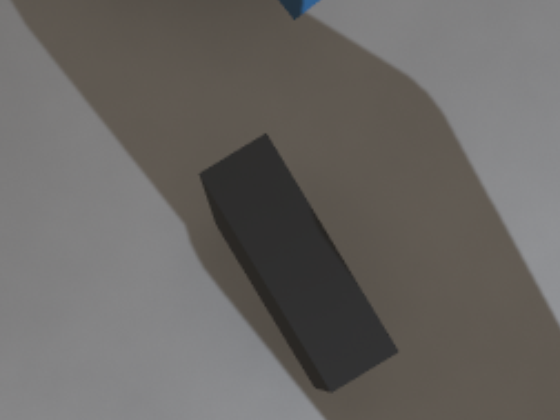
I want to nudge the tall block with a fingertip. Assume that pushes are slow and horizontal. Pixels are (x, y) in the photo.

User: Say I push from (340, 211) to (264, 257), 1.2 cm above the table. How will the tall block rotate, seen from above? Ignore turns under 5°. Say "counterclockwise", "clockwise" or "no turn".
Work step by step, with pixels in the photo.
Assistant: In the photo, it goes mostly left.
The center of mass is at (294, 279). Projected to the push's height, it's at (291, 288).
The push's line passes above the center of mass.
Pushing left, above the center of mass, turns it counterclockwise.
Answer: counterclockwise
